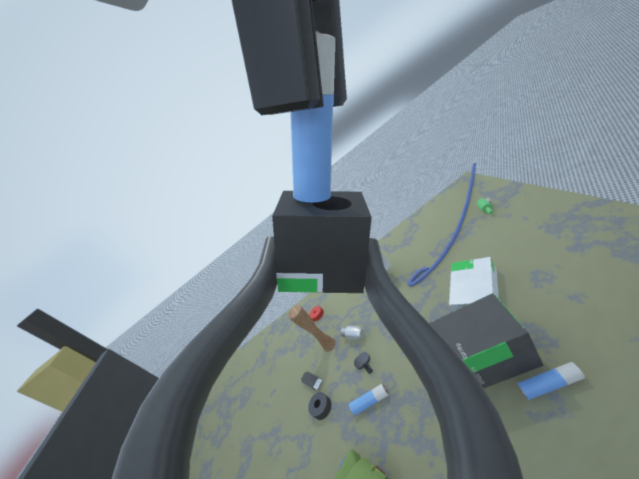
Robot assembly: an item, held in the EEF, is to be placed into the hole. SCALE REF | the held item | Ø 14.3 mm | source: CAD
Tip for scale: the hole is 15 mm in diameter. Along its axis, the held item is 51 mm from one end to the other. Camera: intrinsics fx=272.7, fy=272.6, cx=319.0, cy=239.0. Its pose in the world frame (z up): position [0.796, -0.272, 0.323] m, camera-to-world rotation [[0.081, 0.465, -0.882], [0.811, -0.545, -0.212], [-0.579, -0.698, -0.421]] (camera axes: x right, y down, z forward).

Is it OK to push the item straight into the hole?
No. Move the item 8 mm to the right and 4 mm nearer to the camera. Then slide it straight in.
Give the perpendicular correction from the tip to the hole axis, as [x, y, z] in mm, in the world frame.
[4.9, 5.8, -4.2]
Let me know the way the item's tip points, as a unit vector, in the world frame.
[0.00, -0.59, -0.81]
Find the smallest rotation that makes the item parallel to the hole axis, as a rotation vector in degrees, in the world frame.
[0, 0, 0]
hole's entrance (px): x=331, y=202
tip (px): x=311, y=196
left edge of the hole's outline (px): x=311, y=202
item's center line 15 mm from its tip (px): x=311, y=156
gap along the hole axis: 1 mm
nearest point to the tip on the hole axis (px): x=331, y=200
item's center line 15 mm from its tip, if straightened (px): x=311, y=156
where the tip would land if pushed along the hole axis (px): x=311, y=198
